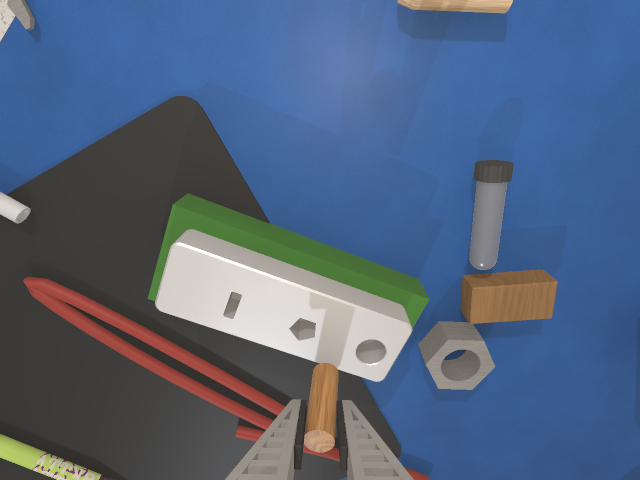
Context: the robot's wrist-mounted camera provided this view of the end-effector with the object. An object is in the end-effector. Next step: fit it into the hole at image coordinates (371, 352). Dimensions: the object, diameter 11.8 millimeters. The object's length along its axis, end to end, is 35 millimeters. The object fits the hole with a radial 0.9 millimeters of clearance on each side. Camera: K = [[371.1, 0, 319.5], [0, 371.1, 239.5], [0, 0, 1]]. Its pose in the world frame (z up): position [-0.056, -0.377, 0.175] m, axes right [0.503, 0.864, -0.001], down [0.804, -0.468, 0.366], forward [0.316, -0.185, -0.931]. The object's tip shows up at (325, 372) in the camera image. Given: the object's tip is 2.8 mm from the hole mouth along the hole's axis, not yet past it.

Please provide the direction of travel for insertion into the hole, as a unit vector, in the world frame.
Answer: [0.00, 0.00, -1.00]

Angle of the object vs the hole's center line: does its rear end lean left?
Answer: yes

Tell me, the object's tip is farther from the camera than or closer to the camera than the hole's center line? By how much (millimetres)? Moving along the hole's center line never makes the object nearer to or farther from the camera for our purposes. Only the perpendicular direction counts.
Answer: 6.8 mm farther

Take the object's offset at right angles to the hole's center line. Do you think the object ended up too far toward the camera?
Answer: No

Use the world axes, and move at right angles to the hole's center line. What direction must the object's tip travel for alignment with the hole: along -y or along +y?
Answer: +y

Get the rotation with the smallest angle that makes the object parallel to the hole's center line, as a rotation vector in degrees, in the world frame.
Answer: [-5, 1, 0]

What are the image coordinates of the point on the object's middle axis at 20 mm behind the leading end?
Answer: (322, 408)

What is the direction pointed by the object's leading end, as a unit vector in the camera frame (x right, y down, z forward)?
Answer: [0.09, -0.39, 0.92]

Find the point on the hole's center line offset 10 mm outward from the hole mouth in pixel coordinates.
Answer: (374, 367)

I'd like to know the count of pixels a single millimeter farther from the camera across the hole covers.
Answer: 1.8

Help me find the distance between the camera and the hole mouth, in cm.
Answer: 17.8 cm

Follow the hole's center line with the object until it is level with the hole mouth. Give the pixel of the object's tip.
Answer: (325, 368)

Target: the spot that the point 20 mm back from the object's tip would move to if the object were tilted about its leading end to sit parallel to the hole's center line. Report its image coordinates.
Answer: (326, 407)

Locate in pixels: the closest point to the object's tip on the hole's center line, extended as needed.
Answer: (371, 356)
